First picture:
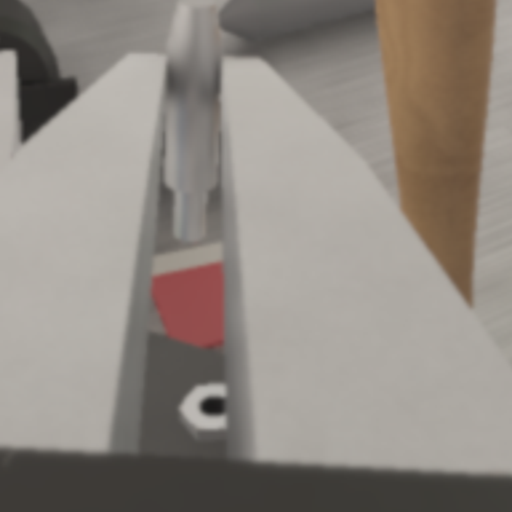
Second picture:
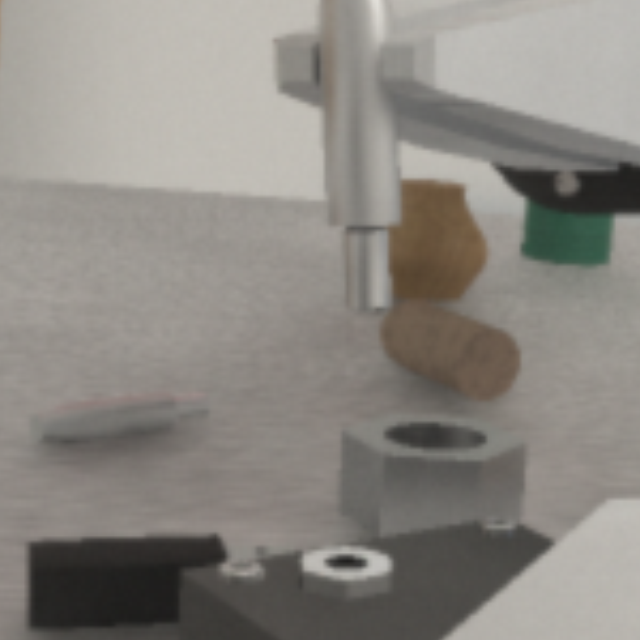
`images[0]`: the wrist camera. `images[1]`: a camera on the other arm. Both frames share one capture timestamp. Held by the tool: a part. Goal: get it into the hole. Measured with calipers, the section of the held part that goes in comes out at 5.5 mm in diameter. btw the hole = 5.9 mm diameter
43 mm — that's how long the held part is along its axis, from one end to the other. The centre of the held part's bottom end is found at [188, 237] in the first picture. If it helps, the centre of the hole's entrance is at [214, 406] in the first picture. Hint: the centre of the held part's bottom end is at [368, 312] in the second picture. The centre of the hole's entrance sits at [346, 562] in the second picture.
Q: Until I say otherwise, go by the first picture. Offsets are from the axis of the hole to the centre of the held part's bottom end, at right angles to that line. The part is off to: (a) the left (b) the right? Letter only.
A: a
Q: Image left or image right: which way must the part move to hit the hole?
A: Image right
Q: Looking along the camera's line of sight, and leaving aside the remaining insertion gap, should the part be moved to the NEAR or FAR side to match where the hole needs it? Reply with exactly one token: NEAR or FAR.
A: NEAR
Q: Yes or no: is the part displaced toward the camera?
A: No
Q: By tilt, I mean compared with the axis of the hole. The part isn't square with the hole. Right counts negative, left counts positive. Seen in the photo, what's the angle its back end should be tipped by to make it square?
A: 6°
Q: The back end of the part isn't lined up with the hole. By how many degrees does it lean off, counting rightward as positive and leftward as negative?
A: +6°
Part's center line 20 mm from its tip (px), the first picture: [192, 131]
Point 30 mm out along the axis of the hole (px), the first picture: [201, 260]
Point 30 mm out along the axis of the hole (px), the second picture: [359, 337]
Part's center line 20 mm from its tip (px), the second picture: [361, 149]
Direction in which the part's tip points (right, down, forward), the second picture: [0.01, 0.98, 0.18]
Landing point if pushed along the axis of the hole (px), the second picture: [353, 569]
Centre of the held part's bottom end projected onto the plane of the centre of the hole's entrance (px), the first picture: [204, 400]
